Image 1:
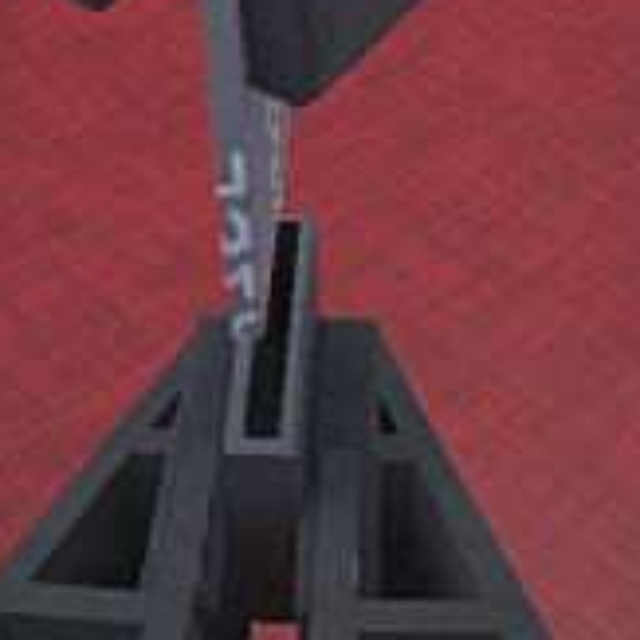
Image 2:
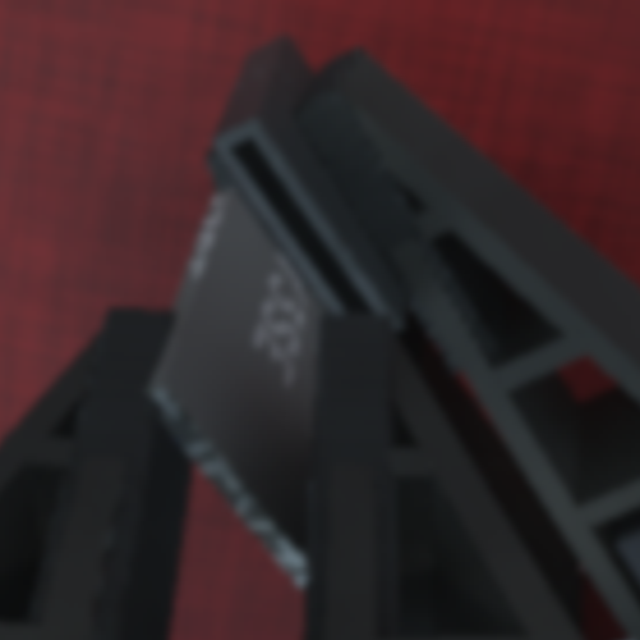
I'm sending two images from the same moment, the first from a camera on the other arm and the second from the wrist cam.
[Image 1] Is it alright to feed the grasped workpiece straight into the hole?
Yes. It's lined up and straight, so slide it straight in.

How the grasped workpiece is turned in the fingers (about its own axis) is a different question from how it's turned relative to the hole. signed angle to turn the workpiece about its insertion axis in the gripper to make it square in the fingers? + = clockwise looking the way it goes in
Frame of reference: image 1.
+32°

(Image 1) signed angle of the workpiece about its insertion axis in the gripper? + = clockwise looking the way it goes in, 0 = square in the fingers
-32°
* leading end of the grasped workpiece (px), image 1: (263, 224)
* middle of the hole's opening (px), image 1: (273, 319)
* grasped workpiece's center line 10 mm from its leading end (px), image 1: (255, 114)
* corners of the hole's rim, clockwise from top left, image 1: (269, 220), (300, 221), (279, 438), (242, 437)
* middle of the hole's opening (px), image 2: (308, 239)
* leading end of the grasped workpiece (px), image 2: (295, 291)
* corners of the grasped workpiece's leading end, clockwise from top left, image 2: (214, 196), (233, 186), (373, 380), (354, 388)
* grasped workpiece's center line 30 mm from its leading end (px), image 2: (249, 491)
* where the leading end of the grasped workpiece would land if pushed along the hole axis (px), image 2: (307, 240)
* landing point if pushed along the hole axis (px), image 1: (271, 320)

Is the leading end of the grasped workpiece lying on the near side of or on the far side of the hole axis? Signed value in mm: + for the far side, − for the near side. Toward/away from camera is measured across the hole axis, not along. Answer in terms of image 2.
0.1
